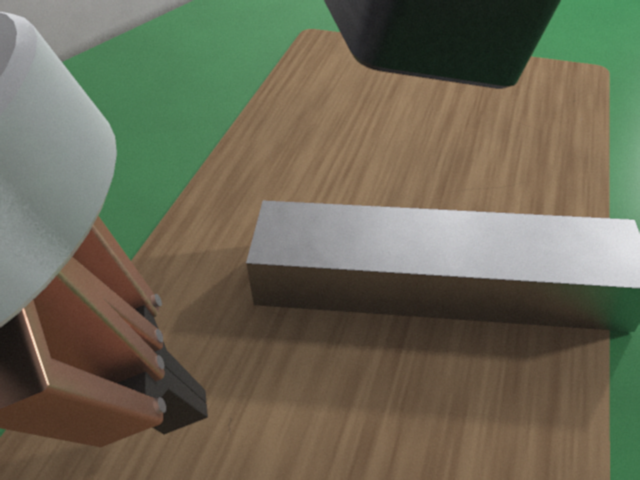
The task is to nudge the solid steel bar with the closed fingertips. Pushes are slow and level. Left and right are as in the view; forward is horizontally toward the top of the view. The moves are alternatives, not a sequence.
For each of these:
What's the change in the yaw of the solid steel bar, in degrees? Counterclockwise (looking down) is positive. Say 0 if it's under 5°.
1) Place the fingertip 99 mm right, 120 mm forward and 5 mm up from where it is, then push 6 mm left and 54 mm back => 22
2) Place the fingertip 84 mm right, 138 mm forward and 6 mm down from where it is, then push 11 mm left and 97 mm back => 39
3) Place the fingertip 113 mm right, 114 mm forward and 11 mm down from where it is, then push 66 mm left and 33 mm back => 16
